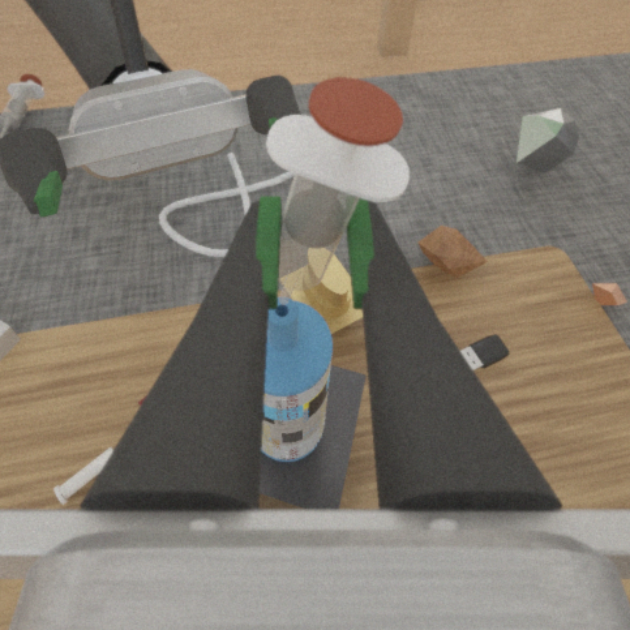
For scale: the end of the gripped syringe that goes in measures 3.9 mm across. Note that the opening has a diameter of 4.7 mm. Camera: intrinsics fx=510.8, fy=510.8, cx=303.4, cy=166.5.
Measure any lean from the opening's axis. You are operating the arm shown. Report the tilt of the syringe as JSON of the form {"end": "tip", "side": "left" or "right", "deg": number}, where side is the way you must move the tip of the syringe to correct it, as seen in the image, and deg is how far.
{"end": "tip", "side": "right", "deg": 12}

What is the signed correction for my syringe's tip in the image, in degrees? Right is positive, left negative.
12°

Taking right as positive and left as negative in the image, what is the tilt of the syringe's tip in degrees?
-12°

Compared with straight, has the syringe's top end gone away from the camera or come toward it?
Toward

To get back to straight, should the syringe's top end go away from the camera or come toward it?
Away

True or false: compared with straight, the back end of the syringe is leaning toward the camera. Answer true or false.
true
